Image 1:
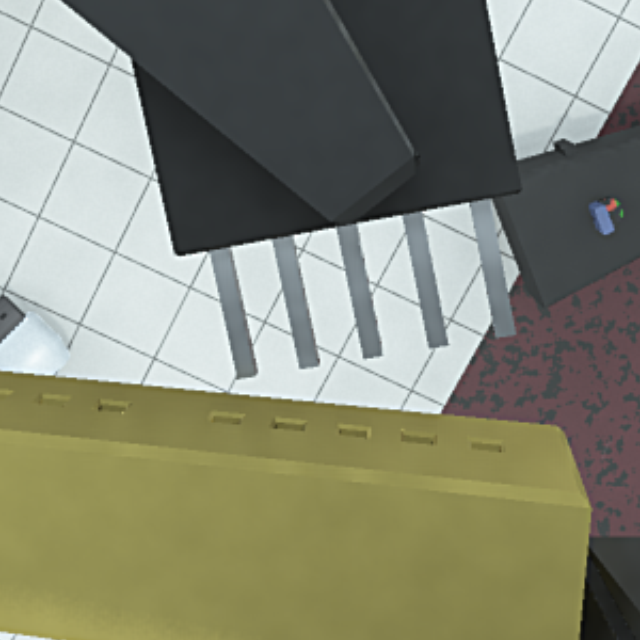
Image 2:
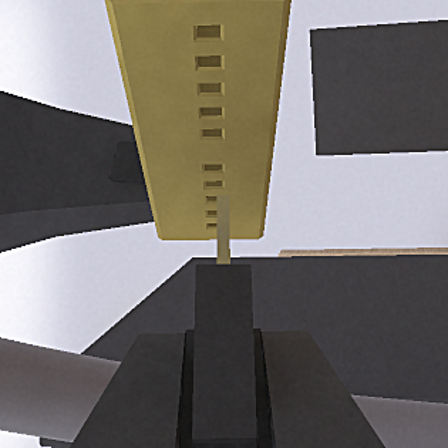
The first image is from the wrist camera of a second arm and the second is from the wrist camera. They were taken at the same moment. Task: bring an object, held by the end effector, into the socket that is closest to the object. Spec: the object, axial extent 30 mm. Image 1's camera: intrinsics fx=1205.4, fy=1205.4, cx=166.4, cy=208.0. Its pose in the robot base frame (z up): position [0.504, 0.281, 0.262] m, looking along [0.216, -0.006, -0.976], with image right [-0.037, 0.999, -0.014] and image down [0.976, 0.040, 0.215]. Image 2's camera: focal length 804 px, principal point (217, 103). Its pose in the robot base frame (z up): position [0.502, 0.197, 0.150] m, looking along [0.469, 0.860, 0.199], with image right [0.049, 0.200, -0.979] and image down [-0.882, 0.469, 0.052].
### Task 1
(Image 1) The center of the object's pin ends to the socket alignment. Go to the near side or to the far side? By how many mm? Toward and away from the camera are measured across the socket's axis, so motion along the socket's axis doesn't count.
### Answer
1.1 mm to the near side
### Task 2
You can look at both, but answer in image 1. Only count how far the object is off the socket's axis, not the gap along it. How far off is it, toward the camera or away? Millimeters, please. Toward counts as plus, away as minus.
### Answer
-1.1 mm
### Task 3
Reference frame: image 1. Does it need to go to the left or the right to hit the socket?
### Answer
left
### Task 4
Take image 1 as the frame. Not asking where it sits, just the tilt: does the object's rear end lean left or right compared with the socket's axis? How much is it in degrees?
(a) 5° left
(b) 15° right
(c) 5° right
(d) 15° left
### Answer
d
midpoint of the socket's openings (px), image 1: (353, 430)
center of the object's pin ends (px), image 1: (373, 355)
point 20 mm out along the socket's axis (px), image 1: (369, 178)
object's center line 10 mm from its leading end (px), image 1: (347, 231)
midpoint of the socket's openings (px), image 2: (214, 200)
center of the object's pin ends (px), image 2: (223, 245)
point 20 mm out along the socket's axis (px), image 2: (216, 353)
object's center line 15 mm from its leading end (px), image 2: (224, 352)
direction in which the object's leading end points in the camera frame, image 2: [0.00, -0.72, 0.69]
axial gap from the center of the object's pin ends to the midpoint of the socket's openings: 5.9 mm
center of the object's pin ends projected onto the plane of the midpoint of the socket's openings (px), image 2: (222, 203)
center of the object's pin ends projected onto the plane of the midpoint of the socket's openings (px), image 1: (368, 427)
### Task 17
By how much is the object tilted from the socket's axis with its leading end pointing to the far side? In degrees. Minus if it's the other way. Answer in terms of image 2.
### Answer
15
